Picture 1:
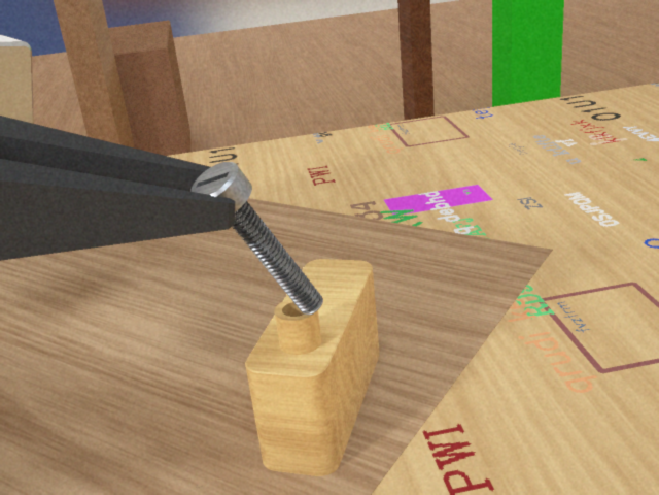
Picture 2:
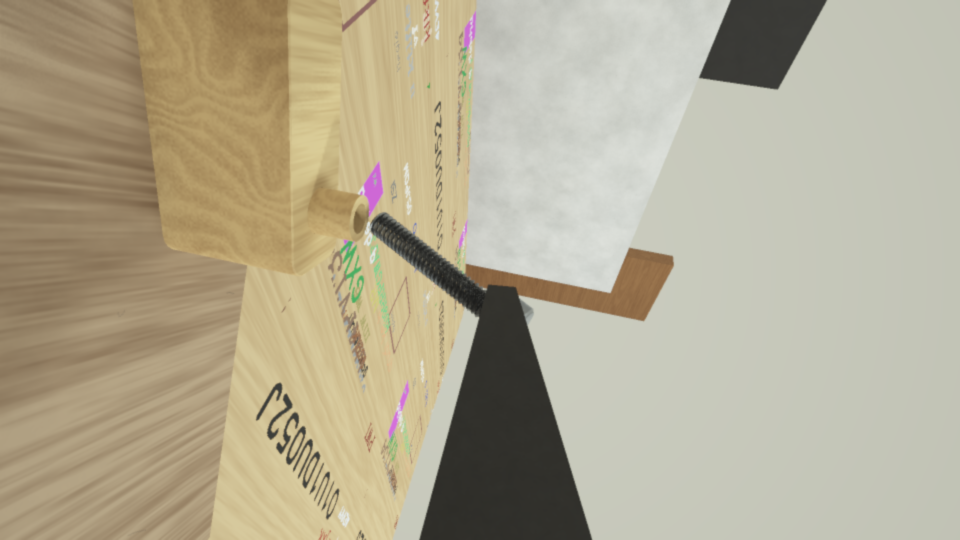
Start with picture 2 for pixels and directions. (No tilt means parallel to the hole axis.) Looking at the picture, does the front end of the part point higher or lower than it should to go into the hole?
higher
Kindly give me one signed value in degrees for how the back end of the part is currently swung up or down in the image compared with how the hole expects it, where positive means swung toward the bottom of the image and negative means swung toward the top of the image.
+24°
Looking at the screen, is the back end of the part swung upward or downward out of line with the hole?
downward
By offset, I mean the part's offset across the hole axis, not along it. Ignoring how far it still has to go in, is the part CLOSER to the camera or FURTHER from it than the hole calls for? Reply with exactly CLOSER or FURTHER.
FURTHER
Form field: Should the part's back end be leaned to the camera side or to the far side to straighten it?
The back end should be leaned 13° to the far side.
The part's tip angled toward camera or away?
away
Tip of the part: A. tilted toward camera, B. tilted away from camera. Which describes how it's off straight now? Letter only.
B
